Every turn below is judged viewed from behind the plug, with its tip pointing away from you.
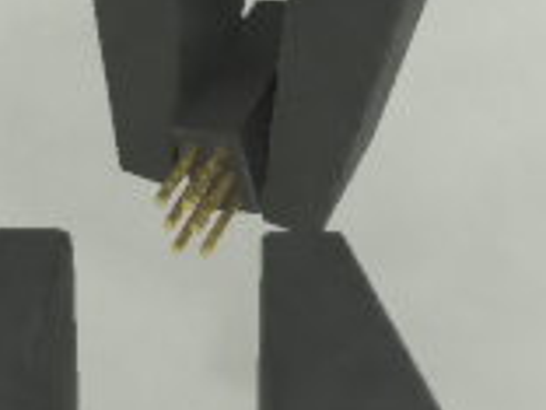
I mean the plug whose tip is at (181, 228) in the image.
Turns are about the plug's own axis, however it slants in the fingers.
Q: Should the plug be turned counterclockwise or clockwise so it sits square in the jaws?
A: Counterclockwise

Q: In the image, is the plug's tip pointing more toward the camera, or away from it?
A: Toward

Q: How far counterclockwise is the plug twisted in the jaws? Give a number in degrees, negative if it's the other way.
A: -19
